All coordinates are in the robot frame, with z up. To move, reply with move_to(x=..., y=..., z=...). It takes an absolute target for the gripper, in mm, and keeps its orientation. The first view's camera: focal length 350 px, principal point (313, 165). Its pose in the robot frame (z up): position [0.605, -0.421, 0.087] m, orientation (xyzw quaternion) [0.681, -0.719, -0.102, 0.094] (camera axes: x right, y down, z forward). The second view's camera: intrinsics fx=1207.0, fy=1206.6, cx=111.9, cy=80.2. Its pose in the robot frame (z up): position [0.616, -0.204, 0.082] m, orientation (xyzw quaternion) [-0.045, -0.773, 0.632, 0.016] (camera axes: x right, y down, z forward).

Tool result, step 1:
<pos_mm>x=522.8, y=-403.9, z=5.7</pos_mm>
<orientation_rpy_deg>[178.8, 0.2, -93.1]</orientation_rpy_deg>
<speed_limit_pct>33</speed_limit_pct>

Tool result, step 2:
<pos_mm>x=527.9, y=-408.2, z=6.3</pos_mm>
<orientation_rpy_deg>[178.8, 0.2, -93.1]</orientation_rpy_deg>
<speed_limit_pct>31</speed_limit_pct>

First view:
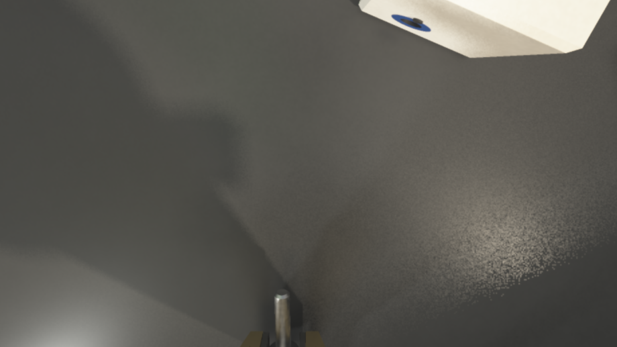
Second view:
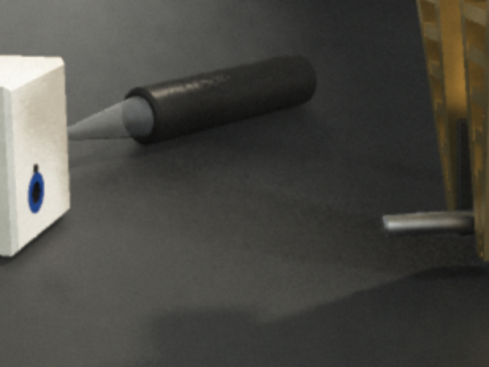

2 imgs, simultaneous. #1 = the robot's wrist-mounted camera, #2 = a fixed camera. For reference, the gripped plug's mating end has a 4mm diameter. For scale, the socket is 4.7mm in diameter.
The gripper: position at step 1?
x=522.8, y=-403.9, z=5.7
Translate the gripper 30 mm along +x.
move_to(x=557.9, y=-408.2, z=6.3)
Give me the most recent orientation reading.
[178.8, 0.2, -93.1]
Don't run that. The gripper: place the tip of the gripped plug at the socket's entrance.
move_to(x=590.3, y=-439.5, z=7.0)
